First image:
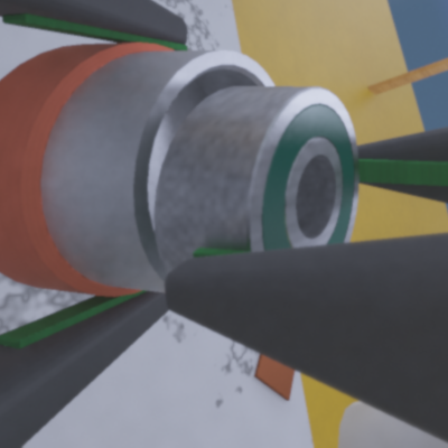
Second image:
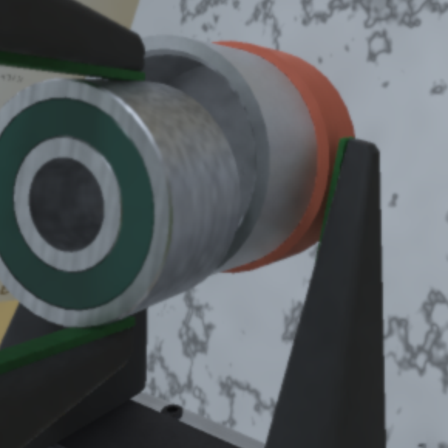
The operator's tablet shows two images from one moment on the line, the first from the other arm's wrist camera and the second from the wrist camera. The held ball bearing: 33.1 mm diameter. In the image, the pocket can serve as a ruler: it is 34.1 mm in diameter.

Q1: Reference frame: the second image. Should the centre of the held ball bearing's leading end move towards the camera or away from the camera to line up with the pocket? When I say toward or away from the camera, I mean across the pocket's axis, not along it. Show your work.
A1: The second image: leading end at (146,190), pocket at (159,160)
The first image: leading end at (241,189), pocket at (232,169)
Let g be the gap along the axis, d the offset away from the second image's camera, and s the offset downward in the second image
s ≈ 4.5 mm
In the second image it looks 1.9 mm out along the axis: 0.67 g + 0.74 d - 0.02 s = 1.9
In the first image it looks 1.6 mm out along the axis: 0.83 g - 0.26 d - 0.5 s = 1.6
Solving: g = 4.3 mm, d = -1.2 mm
Final answer: Away
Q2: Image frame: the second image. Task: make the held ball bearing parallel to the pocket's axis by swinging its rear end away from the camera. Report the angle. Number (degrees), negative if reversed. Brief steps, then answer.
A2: If it were straight, the held ball bearing would be seen about 43° from end-on
It's seen about 44° from end-on
Its rear end leans 44 - 43 = 1° away from the camera, so its leading end points towards the camera
Final answer: -1
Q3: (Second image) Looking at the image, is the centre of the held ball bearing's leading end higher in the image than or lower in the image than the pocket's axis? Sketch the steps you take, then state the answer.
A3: Leading end at (146,190), pocket at (159,160)
Gap along the axis ≈ 4.4 mm
Pushed straight in, it lands at (167,187)
Its miss has a component of 28.4 px down in the image
Scale that way ≈ 6.25 px/mm
Offset = 28.4 / 6.25 = 4.5 mm
Final answer: Lower
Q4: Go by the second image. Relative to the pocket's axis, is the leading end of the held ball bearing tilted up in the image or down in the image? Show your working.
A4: Leading end at (146,190)
10 mm back along its center line: (89,200)
If it were straight, that would be at (89,196)
The difference has a component of 4.2 px down in the image
At about 7.34 px/mm, that's 4.2 / 7.34 = 0.6 mm
Its rear end leans asin(0.6 / 10) = 3° that way, so its leading end points up in the image
Final answer: Up
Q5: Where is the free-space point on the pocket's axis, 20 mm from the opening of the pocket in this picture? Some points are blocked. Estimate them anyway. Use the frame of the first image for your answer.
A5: (343,174)
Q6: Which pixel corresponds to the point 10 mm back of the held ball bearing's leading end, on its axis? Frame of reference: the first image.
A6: (297,194)
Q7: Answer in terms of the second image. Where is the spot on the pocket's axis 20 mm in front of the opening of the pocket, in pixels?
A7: (40,165)
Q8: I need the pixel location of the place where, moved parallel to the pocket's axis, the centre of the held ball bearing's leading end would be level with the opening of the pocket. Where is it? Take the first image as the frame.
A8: (217,188)
